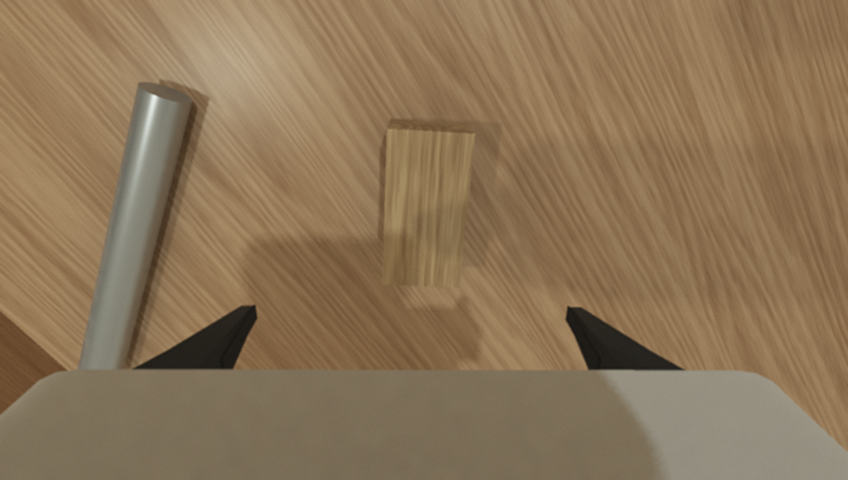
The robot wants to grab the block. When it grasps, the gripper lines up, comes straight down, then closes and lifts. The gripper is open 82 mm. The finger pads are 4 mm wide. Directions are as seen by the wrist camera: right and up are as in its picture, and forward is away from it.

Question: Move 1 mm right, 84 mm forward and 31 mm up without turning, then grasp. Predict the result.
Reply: It's held firmly, and lifts cleanly.
